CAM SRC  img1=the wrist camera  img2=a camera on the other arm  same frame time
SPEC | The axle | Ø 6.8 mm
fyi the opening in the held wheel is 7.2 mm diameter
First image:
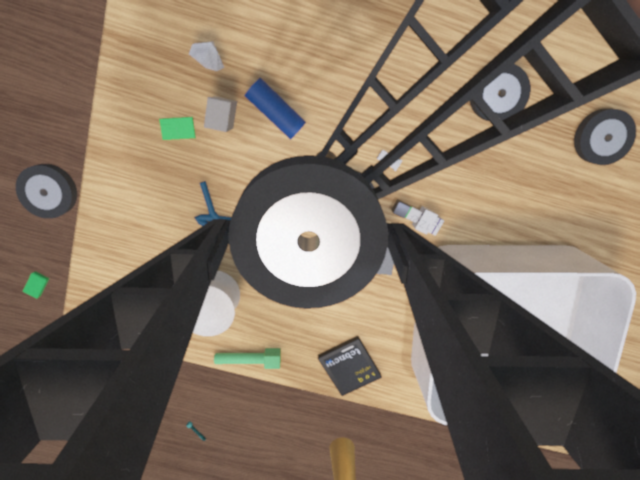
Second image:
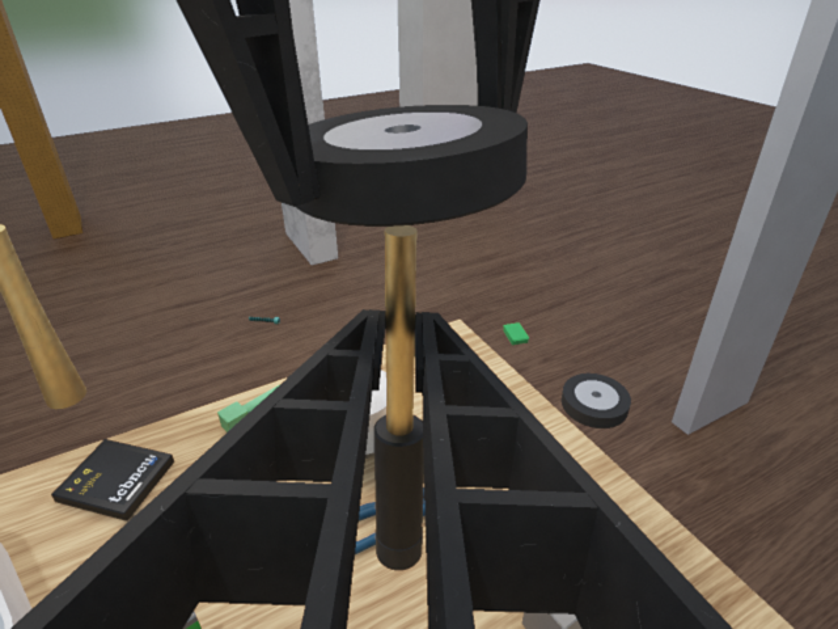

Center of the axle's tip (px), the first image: [311, 222]
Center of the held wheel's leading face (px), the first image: [308, 227]
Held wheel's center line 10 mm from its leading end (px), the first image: [308, 240]
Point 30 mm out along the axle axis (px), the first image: [302, 258]
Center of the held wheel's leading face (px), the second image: [407, 184]
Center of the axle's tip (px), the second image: [400, 230]
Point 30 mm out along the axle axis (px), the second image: [401, 79]
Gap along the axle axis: 10.5 mm
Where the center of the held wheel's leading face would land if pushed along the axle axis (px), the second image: [406, 233]
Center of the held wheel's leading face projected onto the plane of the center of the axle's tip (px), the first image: [311, 216]

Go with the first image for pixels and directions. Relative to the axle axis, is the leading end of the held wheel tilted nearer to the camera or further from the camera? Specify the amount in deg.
2 deg nearer

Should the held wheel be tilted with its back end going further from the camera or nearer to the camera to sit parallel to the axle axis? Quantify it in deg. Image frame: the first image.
2 deg nearer

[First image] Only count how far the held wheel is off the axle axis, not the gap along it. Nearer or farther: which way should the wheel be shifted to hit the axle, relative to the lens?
Farther

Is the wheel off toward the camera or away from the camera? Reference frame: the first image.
toward the camera

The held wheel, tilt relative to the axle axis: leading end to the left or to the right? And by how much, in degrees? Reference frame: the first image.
5 deg left
